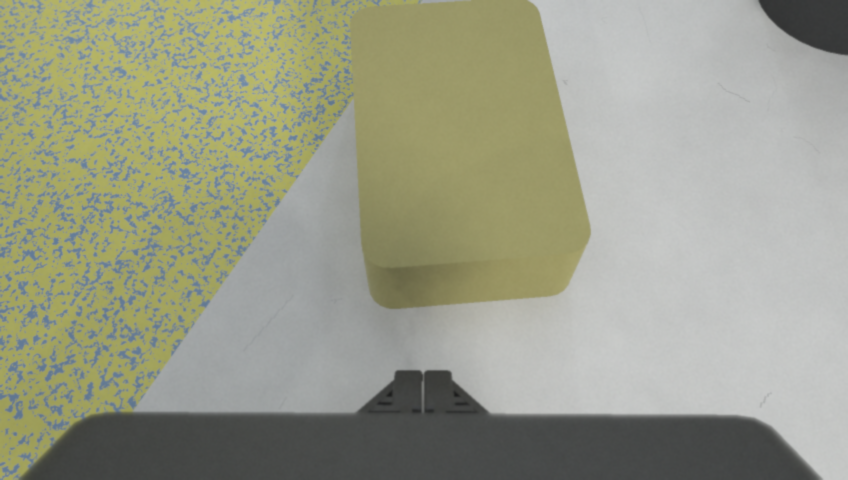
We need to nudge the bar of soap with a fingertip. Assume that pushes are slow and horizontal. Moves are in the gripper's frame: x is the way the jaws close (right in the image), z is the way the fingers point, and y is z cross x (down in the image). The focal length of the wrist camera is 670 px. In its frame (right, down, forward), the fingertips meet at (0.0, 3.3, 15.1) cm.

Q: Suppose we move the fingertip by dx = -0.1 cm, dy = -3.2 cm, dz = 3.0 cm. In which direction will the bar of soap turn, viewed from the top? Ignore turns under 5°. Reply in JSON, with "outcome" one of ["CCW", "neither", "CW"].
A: {"outcome": "CW"}
